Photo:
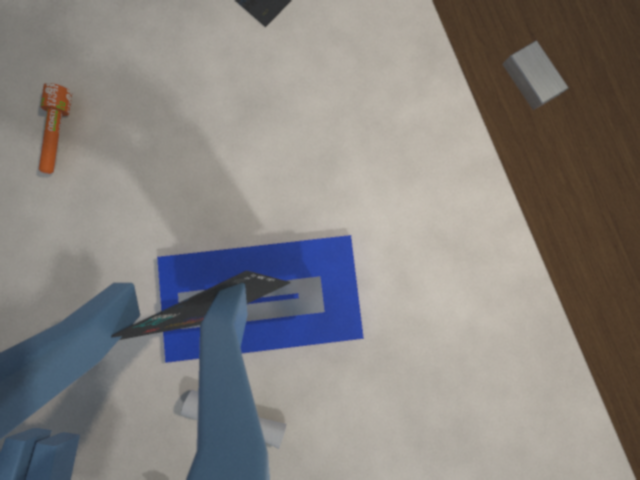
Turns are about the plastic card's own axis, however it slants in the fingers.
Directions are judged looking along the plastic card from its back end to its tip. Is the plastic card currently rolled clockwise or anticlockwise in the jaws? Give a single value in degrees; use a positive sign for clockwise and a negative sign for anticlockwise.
-25
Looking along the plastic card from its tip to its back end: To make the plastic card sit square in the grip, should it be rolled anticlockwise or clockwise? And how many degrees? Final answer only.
25° anticlockwise
